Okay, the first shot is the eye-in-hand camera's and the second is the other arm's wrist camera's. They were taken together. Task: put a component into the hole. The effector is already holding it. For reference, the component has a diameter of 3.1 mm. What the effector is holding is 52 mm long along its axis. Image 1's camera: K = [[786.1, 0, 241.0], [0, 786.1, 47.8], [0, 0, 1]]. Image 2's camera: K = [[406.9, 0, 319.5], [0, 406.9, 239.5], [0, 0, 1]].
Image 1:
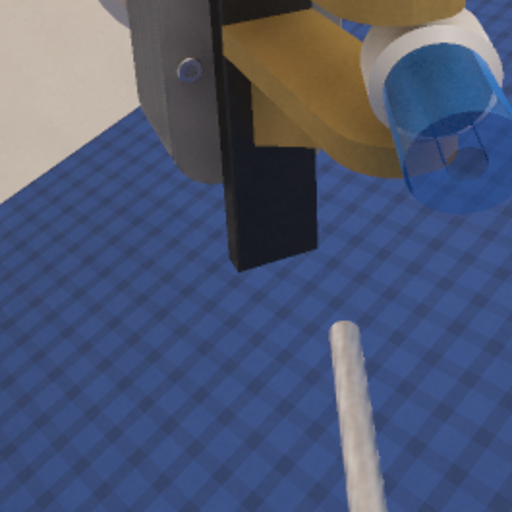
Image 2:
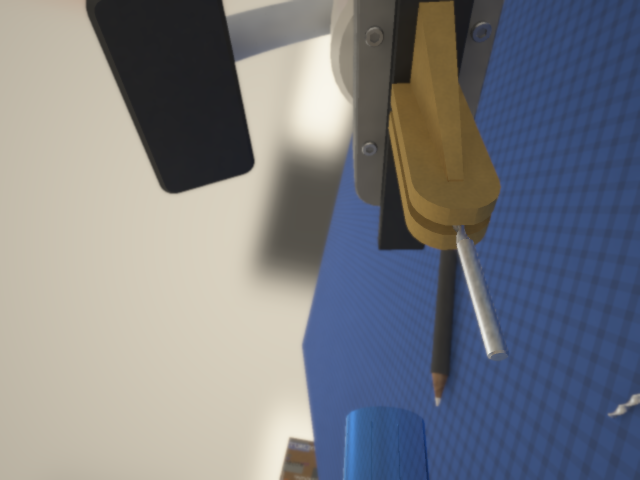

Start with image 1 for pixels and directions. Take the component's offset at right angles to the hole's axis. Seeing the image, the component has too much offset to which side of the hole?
The left
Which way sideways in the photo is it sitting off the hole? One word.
left
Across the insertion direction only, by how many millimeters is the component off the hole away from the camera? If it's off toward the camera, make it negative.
+12.5 mm
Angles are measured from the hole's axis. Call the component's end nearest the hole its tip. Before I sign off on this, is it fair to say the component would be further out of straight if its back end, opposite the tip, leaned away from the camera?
No
